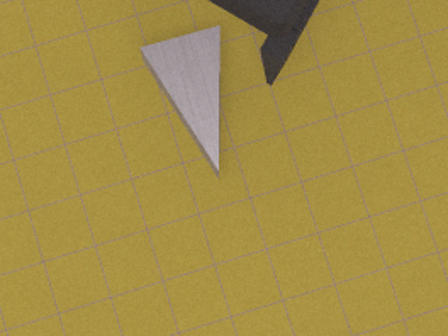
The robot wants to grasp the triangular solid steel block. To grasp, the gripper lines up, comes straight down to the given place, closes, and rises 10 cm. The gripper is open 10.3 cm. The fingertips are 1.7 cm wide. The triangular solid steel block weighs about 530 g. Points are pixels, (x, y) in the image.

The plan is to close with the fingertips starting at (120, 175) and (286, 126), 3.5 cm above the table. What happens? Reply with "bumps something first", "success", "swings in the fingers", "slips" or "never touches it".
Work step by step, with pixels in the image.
Way in: clear.
Between the pads: nothing. They close 0.4 cm short of it.
Answer: never touches it
